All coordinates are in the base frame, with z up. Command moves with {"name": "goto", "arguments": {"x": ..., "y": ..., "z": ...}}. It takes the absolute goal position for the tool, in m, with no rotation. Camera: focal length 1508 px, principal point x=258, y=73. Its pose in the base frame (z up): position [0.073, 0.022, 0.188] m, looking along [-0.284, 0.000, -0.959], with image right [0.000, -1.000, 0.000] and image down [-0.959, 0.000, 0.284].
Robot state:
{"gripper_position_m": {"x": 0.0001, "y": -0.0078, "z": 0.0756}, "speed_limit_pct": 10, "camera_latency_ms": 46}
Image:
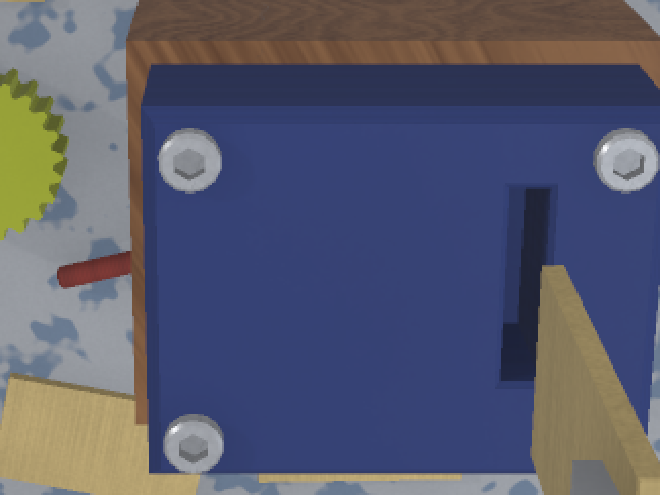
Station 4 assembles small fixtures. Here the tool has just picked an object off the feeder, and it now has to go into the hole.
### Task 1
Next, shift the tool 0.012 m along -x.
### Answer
{"name": "goto", "arguments": {"x": -0.0119, "y": -0.0078, "z": 0.0756}}
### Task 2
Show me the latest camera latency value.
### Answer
46 ms
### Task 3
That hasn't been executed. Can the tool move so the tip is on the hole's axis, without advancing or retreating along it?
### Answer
{"name": "goto", "arguments": {"x": 0.0001, "y": -0.0087, "z": 0.0756}}
